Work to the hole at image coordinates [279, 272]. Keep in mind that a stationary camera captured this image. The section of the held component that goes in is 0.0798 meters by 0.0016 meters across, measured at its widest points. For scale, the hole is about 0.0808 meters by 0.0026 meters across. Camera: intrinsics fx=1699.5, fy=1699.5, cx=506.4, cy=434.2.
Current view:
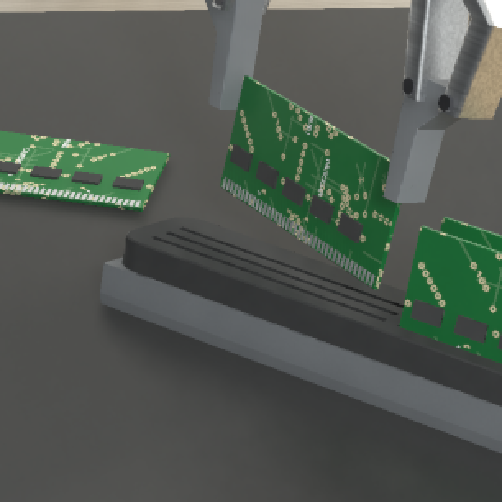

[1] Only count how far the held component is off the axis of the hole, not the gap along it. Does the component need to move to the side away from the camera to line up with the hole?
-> No

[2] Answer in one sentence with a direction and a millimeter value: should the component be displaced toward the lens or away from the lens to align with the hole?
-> It should be displaced 5.6 mm toward the lens.

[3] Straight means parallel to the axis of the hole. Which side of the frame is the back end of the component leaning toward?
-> Right

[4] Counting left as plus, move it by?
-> 2.7 mm

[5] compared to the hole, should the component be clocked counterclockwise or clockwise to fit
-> counterclockwise
